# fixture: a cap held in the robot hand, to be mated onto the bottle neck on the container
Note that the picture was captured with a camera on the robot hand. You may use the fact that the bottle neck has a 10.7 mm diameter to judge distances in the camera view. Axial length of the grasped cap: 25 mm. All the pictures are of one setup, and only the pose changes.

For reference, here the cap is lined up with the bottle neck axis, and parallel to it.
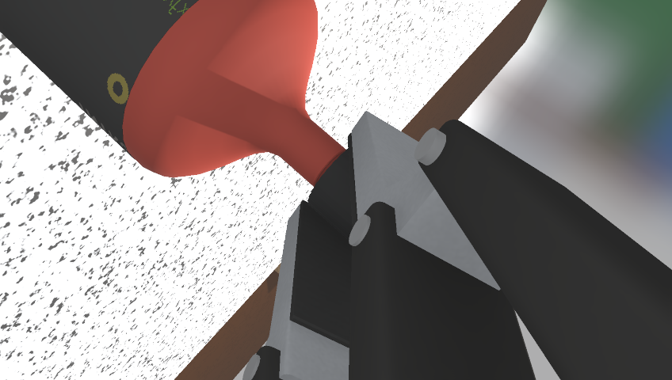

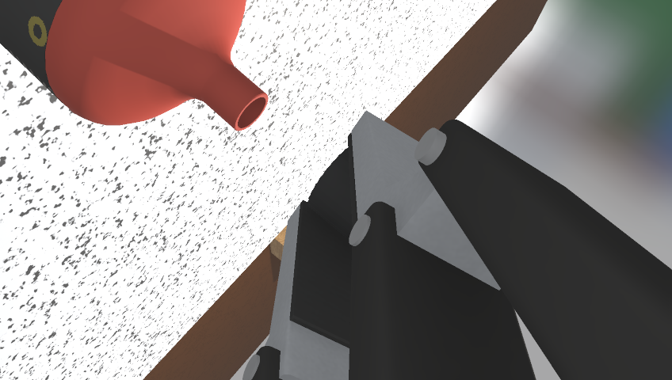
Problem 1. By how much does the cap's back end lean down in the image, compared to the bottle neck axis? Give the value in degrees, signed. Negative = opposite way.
-2
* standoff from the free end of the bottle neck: 23.6 mm

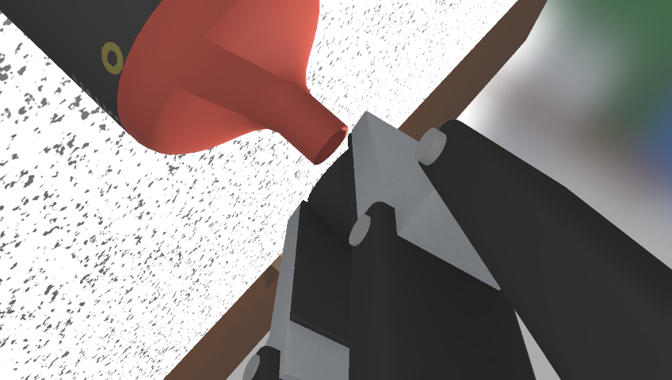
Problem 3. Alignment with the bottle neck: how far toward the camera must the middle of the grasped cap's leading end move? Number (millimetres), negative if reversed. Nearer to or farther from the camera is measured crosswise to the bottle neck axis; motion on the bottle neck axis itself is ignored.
4.0
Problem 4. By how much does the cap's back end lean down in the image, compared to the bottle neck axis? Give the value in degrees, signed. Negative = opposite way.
1
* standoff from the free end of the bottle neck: 3.6 mm

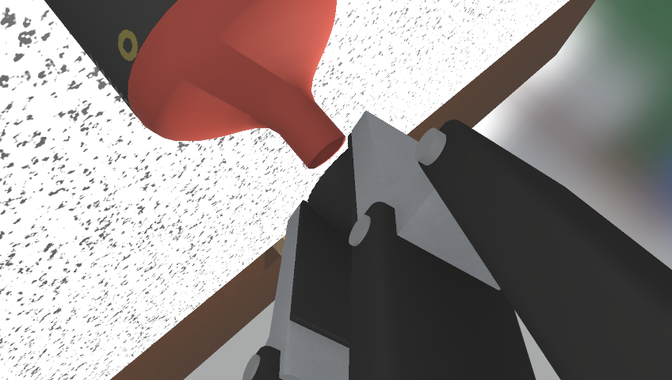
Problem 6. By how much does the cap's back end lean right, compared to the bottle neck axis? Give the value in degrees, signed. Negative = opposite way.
8
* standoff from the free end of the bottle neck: 4.6 mm

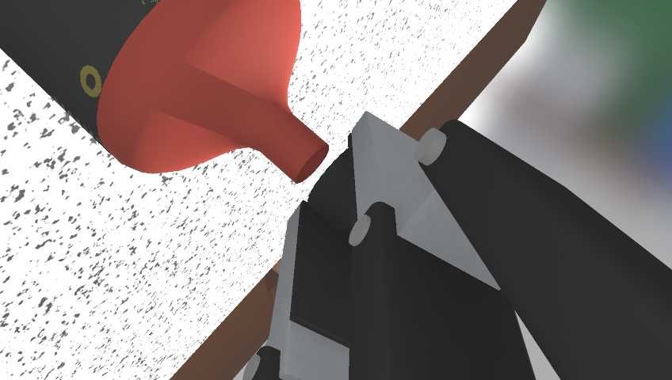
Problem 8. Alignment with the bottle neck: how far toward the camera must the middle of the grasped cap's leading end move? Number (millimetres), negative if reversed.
4.2
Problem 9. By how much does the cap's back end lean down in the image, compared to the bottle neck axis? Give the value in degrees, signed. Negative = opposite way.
0
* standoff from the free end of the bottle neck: 4.0 mm

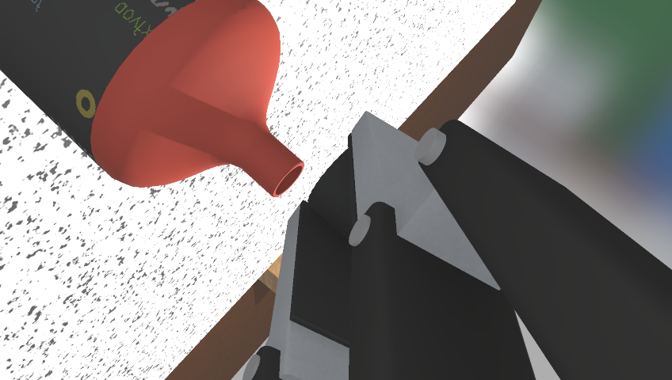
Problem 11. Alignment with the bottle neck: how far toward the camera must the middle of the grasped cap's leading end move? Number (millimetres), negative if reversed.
-6.8
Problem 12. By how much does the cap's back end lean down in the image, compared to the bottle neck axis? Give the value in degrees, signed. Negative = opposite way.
0
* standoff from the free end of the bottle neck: 8.6 mm
